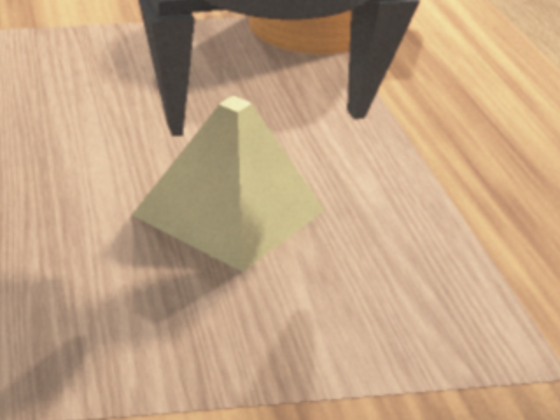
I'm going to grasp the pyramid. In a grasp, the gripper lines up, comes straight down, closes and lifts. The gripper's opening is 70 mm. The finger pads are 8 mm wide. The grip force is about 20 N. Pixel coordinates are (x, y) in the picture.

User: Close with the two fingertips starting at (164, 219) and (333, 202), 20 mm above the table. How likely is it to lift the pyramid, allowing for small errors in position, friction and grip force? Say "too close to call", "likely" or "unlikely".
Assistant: unlikely
